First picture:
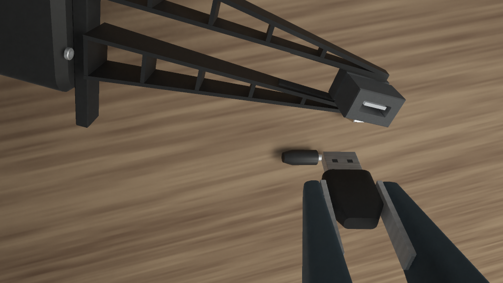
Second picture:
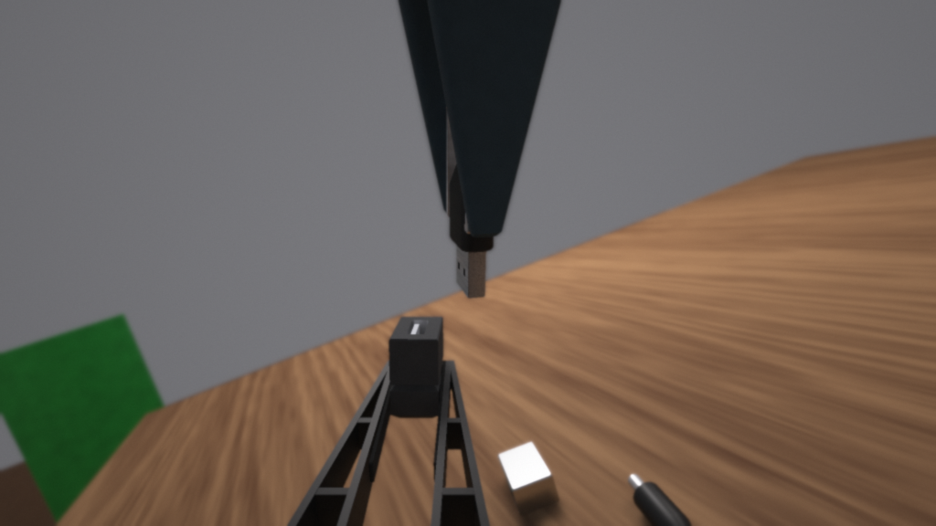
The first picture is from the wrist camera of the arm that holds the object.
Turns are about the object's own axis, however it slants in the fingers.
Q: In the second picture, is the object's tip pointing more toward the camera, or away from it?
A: Away
